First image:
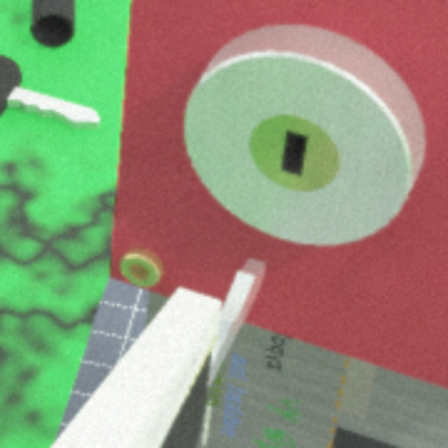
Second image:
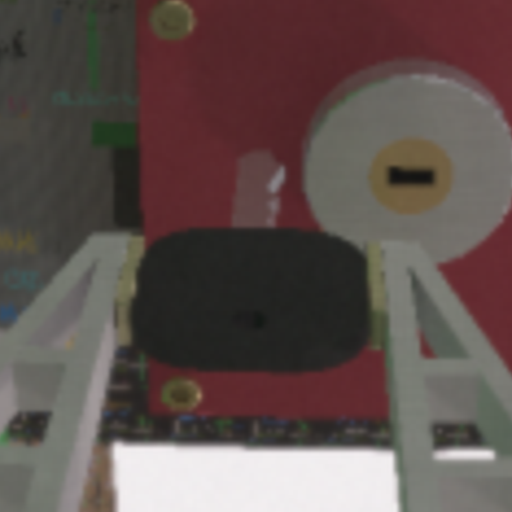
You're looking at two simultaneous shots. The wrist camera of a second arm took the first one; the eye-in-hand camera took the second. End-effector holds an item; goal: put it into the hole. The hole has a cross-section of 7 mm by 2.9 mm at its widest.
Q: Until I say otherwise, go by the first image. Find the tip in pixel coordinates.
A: [257, 265]
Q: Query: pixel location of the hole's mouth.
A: [294, 153]
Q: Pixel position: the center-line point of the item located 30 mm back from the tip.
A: [180, 411]
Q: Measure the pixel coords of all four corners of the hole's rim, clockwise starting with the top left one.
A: [286, 129], [308, 136], [301, 176], [280, 170]
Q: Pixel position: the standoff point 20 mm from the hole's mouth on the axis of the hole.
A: [243, 247]
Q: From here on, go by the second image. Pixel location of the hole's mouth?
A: [411, 176]
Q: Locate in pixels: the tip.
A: [263, 157]
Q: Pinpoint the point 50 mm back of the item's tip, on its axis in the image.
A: [247, 351]
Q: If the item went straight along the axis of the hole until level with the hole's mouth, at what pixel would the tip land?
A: [263, 157]
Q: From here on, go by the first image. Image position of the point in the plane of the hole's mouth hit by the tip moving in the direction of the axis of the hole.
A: [257, 265]
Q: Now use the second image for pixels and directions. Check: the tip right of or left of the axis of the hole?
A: left
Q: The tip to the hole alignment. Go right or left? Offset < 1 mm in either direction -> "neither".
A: right
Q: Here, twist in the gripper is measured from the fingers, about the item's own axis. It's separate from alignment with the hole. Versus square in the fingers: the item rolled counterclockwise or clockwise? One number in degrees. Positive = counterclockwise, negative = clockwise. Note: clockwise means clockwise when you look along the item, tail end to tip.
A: 0
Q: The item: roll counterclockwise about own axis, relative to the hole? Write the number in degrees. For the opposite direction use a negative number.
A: 0
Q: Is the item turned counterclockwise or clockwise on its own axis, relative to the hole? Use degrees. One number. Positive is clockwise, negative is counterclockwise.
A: 0
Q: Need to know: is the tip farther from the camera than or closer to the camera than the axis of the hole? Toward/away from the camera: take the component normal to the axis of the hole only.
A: closer
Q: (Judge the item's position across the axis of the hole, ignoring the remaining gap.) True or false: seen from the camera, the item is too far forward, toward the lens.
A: True
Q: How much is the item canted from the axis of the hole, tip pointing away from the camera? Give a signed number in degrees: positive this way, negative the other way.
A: 0
